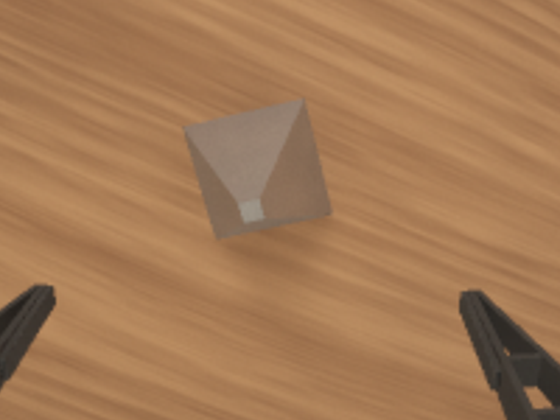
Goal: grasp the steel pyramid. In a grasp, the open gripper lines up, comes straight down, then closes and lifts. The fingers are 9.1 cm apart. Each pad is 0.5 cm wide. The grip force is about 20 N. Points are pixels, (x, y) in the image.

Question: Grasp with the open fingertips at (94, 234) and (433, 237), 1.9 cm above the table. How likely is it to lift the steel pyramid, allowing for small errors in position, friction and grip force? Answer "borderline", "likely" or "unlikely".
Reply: unlikely
